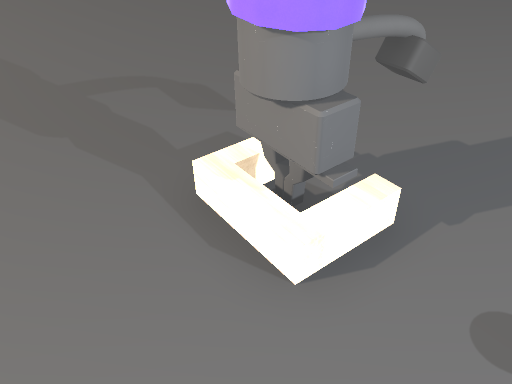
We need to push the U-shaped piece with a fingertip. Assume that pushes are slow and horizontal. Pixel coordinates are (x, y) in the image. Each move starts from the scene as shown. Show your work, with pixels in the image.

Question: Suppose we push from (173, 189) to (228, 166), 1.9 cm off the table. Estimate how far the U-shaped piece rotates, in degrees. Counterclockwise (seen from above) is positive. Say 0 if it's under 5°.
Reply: Center of mass: (280, 196)
Looking along the push, its line passes 5.1 cm left of the center of mass.
Pushing on the left turns it clockwise.
Answer: -19

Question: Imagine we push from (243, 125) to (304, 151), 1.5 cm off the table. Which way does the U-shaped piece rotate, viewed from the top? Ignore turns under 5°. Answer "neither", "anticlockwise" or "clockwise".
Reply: Center of mass: (280, 196)
Looking along the push, its line passes 6.1 cm left of the center of mass.
Pushing on the left turns it clockwise.
Answer: clockwise

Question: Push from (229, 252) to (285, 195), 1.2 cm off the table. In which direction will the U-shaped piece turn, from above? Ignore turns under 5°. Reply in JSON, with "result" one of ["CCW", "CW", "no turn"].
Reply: Center of mass: (280, 196)
The line of the push goes through the center of mass.
That leaves almost no lever to turn it.
Answer: {"result": "no turn"}

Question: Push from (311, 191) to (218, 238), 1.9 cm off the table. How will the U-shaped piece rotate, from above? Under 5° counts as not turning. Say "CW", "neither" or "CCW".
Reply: Center of mass: (280, 196)
Looking along the push, its line passes 1.4 cm left of the center of mass.
Pushing on the left turns it clockwise.
Answer: CW
